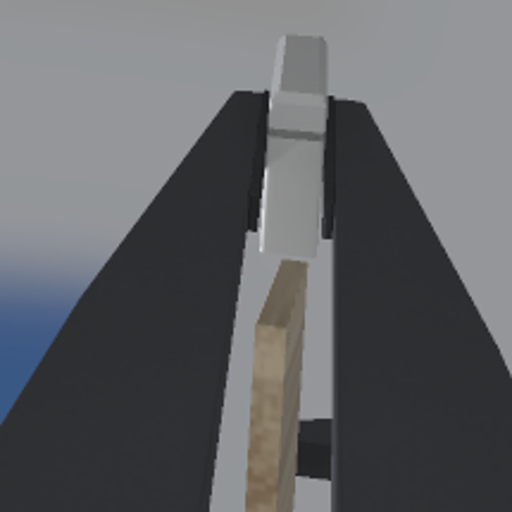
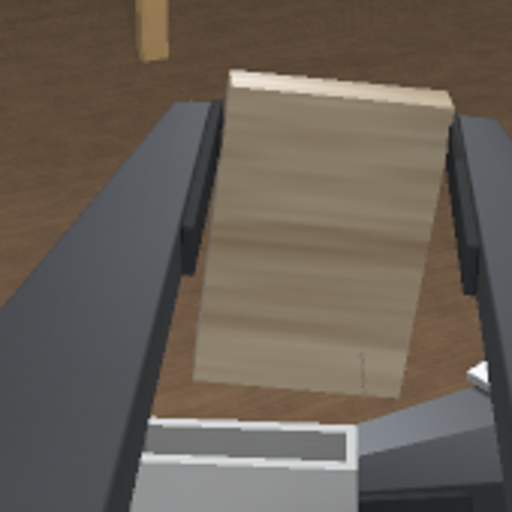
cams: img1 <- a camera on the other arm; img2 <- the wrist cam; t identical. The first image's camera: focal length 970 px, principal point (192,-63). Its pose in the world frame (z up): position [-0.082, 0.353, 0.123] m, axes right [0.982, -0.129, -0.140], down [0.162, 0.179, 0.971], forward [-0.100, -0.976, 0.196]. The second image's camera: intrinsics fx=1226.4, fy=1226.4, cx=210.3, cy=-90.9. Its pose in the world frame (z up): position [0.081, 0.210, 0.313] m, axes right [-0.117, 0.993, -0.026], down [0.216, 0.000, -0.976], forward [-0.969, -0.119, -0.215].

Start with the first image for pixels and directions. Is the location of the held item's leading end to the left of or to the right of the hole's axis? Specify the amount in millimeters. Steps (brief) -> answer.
Tip at (283,290), hole at (291,207)
Gap along the axis ≈ 11.3 mm
Pushed straight in, it lands at (288,228)
Its miss has a component of 1.8 px to the left
Scale that way ≈ 5.9 px/mm
Offset = 1.8 / 5.9 = 0.3 mm
Final answer: Left, 0.3 mm

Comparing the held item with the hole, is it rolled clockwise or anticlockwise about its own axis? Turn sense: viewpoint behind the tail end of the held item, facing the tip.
Anticlockwise

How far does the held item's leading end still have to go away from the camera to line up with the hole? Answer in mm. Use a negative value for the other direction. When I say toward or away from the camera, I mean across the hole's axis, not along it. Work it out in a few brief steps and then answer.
The first image: tip at (283,290), hole at (291,207)
The second image: tip at (295,378), hole at (242,442)
Let g be the gap along the axis, d the offset away from the first image's camera, and s the offset to the right in the first image
s ≈ -0.3 mm
In the first image it looks 13.6 mm out along the axis: 0.89 g - 0.45 d = 13.6
In the second image it looks 7.9 mm across the axis (right is positive): -0.99 d - 0.13 s = 7.9
Solving: g = 11.3 mm, d = -7.9 mm
Final answer: 7.9

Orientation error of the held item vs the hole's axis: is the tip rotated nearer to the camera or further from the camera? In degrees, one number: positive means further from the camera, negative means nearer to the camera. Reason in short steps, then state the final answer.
Tip at (283,290)
30 mm back along its center line: (273,464)
If it were straight, that would be at (273,446)
The difference has a component of 19.7 px nearer to the camera
At about 4.13 px/mm, that's 19.7 / 4.13 = 4.8 mm
Its tail end leans asin(4.8 / 30) = 9° that way, so its tip points further from the camera
Final answer: 9

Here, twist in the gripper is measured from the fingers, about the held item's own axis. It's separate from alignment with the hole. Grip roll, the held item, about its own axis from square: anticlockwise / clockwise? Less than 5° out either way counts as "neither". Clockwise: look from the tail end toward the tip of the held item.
Anticlockwise
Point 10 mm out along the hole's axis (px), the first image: (287,259)
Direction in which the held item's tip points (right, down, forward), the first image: [0.05, -1.00, -0.04]
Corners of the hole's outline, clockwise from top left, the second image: (144,424), (346,432), (346,461), (137,453)
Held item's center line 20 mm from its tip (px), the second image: (313,259)
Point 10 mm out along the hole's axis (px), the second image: (239,385)
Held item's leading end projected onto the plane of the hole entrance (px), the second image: (297,443)
